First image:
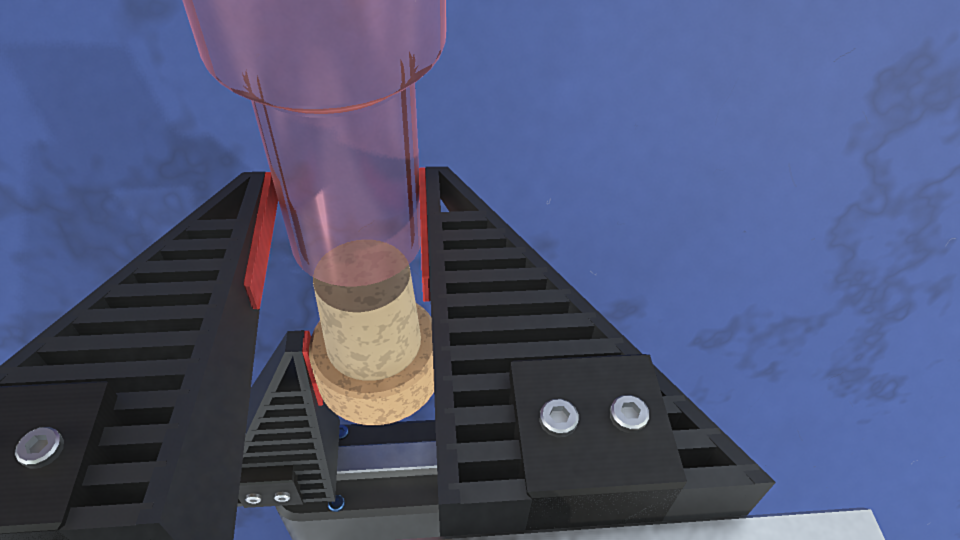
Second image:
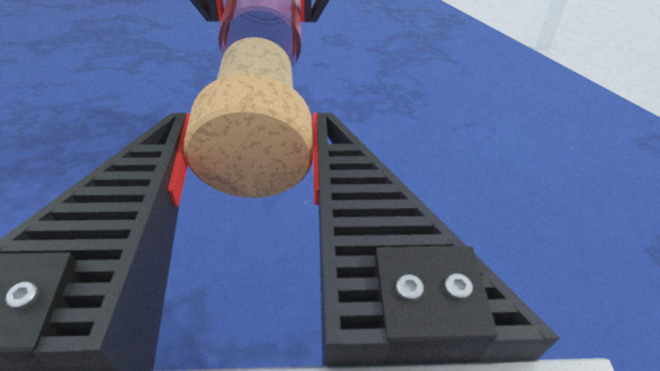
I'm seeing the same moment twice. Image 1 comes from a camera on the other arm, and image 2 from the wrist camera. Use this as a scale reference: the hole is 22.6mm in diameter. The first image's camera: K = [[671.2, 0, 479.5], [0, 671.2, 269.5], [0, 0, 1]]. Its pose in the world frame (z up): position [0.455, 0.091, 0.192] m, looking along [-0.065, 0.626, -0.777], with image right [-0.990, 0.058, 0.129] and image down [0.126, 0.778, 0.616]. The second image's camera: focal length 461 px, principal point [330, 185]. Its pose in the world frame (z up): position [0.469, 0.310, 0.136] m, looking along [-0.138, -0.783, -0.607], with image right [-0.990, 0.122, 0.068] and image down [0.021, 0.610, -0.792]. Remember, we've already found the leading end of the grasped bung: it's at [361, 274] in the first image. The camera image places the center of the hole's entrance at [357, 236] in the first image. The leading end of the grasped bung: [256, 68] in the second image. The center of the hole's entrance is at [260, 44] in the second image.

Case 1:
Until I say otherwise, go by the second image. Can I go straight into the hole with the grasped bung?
Not yet. Shift the grasped bung 1 mm nearer to the camera. Then slide it straight in.
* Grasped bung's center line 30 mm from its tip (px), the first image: [376, 354]
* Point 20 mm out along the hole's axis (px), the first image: [367, 298]
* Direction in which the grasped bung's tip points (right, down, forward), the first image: [0.01, -0.66, -0.75]
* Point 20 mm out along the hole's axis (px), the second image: [256, 83]
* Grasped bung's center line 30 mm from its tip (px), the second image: [251, 136]
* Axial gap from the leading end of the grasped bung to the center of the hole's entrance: 12 mm
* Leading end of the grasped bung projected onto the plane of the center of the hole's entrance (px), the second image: [259, 45]
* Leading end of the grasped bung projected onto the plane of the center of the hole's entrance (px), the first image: [355, 234]

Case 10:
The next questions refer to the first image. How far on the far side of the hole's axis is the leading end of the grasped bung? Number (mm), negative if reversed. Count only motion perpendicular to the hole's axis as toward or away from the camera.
0
